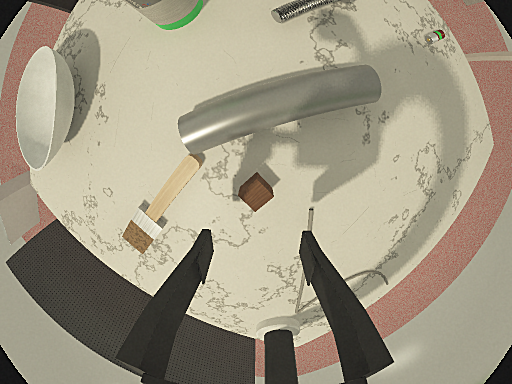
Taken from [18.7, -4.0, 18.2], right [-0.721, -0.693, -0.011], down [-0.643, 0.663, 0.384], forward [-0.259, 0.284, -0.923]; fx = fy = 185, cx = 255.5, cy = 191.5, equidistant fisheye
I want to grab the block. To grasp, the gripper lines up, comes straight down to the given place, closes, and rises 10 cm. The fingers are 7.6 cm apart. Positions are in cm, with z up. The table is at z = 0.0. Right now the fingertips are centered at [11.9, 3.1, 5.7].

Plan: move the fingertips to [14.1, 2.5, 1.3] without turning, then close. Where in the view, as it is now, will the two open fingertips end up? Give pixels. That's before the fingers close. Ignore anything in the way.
[209, 198] and [283, 199]

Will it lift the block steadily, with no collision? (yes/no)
yes

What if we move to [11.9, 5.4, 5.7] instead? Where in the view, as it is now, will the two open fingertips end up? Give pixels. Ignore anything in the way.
[198, 253] and [281, 256]

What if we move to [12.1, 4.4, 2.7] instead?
[210, 229] and [284, 230]
